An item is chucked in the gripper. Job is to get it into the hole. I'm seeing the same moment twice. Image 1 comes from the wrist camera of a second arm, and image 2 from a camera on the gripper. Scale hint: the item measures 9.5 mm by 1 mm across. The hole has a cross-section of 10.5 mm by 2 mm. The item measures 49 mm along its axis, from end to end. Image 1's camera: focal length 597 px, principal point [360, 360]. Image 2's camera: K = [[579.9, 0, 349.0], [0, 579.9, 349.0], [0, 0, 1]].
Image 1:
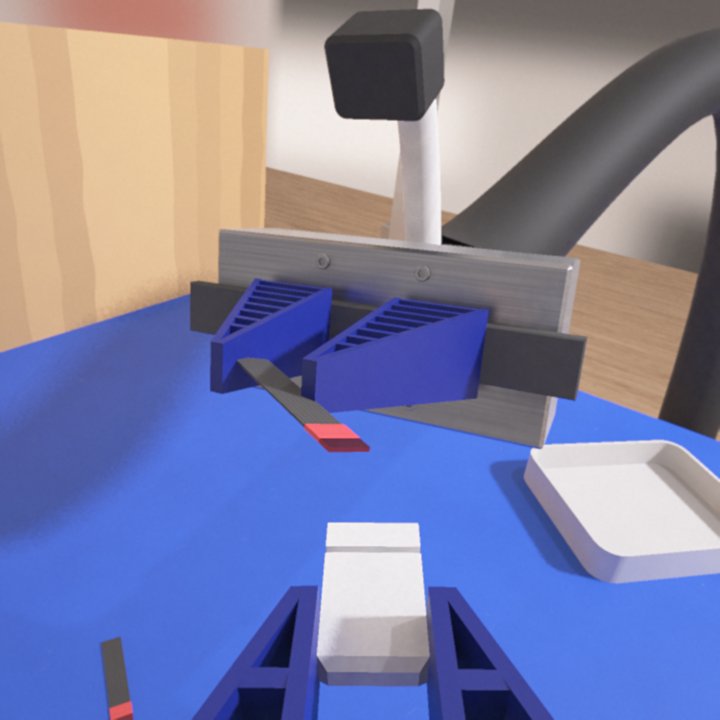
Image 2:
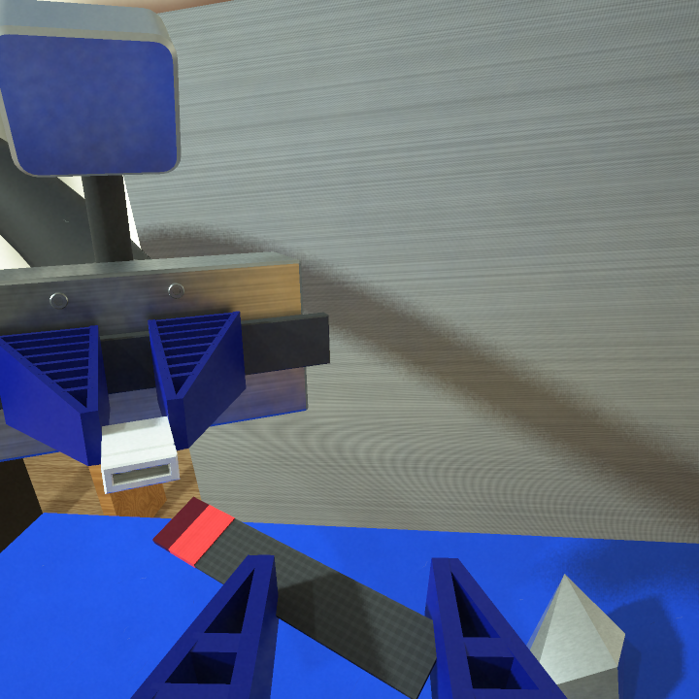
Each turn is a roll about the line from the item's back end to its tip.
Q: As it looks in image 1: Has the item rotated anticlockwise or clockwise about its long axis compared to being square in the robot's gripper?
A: clockwise

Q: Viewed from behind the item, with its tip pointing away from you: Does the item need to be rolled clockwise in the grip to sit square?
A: yes

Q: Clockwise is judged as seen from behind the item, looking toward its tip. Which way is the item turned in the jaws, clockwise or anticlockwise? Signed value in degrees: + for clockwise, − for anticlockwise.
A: -19

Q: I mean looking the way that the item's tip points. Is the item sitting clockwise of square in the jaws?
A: no
